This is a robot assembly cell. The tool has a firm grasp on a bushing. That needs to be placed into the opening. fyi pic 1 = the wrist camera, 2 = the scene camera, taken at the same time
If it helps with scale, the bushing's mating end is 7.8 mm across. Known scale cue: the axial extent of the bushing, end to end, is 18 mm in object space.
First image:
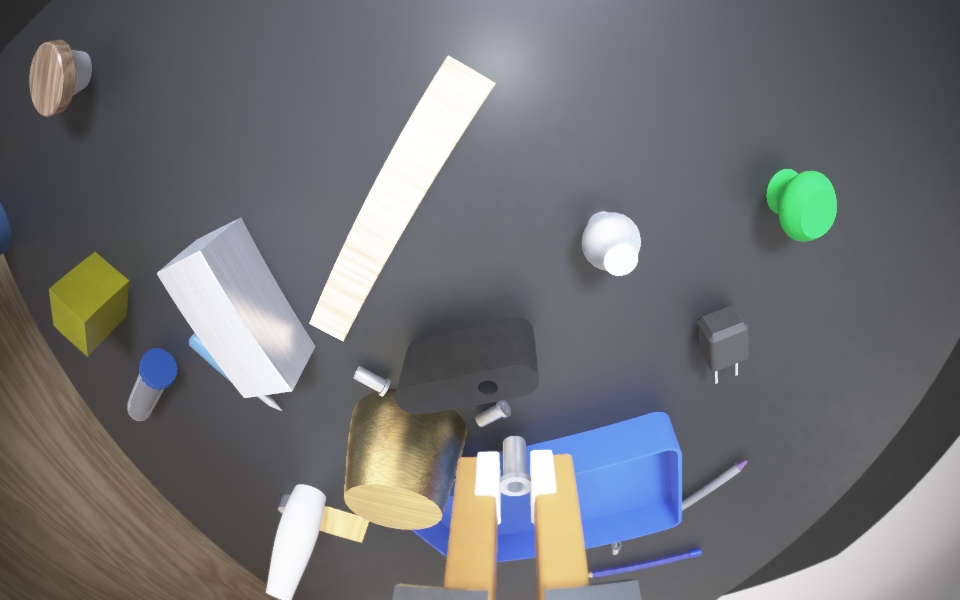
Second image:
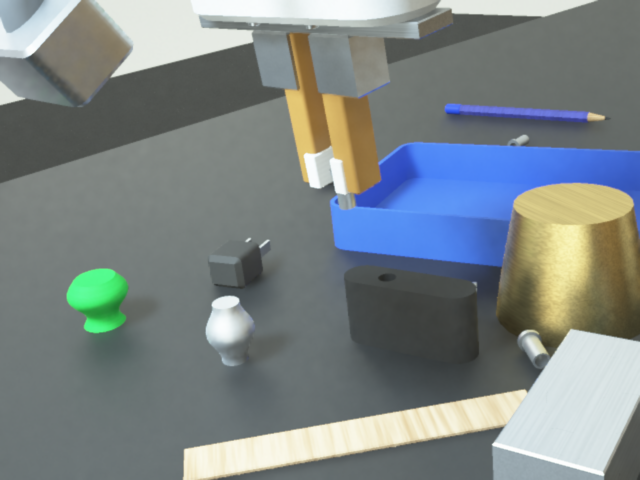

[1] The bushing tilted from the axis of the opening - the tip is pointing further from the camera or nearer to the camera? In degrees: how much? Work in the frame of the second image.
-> further, 3.0°

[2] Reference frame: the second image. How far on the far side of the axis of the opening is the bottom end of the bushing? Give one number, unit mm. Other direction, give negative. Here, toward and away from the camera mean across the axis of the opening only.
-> 0

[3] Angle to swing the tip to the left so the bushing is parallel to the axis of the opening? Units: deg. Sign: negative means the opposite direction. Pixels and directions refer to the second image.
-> +3.6
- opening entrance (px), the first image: [488, 387]
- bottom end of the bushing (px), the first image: [514, 443]
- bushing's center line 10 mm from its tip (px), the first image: [514, 466]
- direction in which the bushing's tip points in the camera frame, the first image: [0.04, -0.48, 0.88]
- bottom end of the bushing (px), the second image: [347, 206]
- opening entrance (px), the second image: [387, 277]
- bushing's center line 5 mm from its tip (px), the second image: [346, 196]
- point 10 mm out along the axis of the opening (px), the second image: [385, 257]
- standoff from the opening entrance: 37 mm
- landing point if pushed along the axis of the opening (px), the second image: [355, 280]
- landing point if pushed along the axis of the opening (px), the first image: [512, 369]
